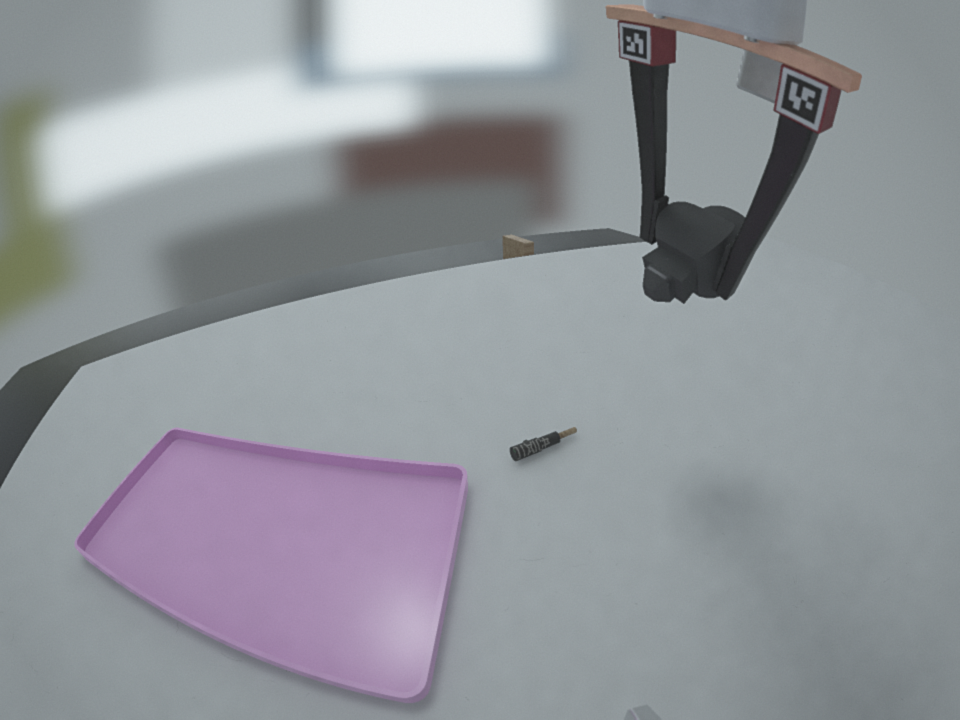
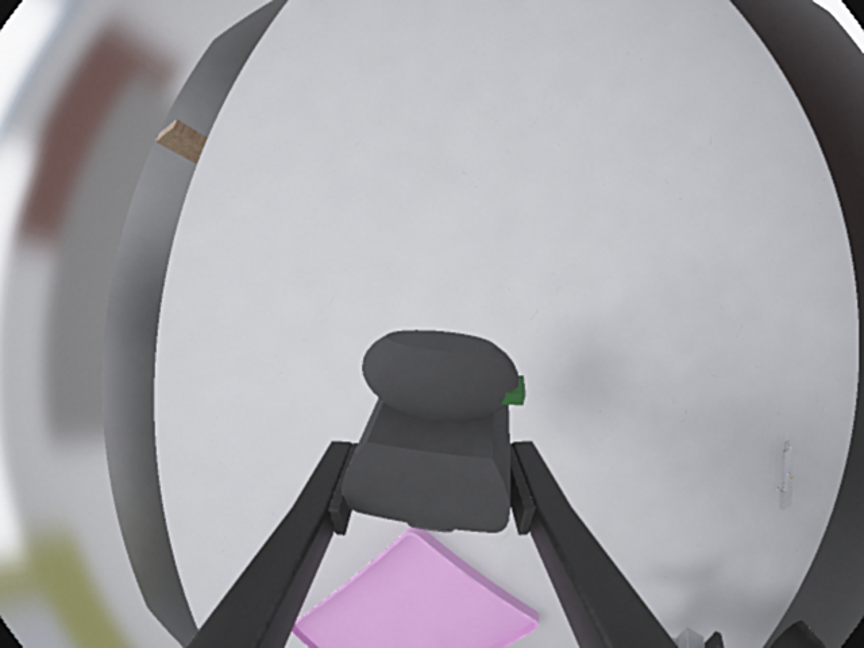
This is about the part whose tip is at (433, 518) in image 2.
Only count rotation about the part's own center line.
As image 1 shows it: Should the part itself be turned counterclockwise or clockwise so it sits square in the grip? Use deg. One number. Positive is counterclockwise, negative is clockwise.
-9

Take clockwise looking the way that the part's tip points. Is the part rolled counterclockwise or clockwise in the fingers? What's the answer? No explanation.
clockwise

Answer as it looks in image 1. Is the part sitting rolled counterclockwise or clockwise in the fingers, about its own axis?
counterclockwise
